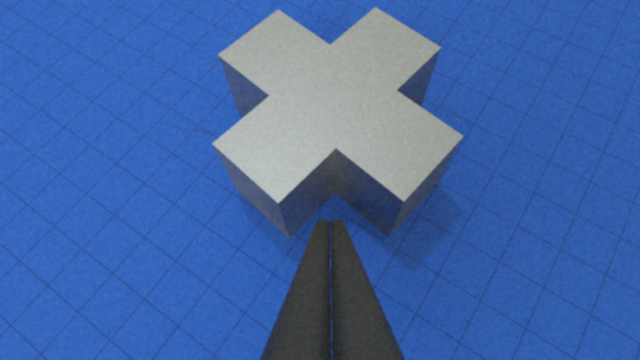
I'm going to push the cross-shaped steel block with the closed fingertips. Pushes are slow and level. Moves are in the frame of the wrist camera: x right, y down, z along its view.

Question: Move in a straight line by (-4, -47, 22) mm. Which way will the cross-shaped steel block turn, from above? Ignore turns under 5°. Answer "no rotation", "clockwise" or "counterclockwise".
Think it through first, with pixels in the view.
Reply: The push goes from (330, 235) to (318, 99).
In the view, it goes mostly up.
The center of mass is at (332, 122).
The push's line passes left of the center of mass.
Pushing up, left of the center of mass, turns it clockwise.
Answer: clockwise
